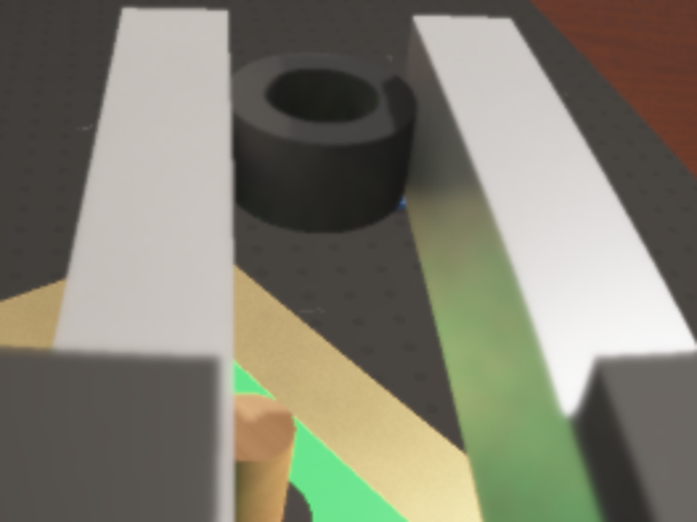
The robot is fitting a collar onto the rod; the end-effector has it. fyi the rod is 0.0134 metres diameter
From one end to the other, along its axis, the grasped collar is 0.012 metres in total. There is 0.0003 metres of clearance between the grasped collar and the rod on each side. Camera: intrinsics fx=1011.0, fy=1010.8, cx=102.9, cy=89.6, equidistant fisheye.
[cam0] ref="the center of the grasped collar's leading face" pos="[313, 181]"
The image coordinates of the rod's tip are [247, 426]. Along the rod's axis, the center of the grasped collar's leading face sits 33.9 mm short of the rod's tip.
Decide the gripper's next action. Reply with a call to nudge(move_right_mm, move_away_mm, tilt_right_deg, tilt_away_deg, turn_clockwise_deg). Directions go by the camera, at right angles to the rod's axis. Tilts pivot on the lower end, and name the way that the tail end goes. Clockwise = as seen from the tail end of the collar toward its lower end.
nudge(-5.1, -9.8, 0, 2, 0)
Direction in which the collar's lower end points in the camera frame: [0.03, 0.88, 0.47]
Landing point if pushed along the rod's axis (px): [289, 382]
